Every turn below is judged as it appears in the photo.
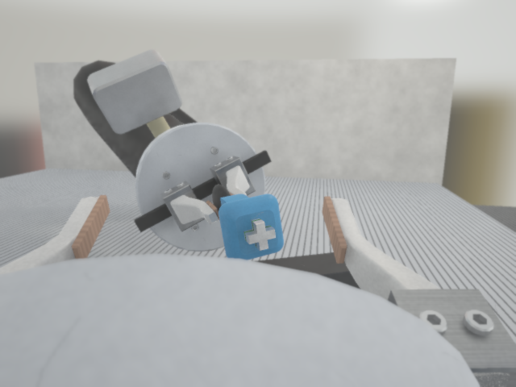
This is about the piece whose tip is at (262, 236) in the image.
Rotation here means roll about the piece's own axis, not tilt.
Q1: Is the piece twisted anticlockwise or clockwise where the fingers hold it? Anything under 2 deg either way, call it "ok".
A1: Clockwise
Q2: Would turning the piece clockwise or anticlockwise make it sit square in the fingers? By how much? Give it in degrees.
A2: Anticlockwise, 17 deg
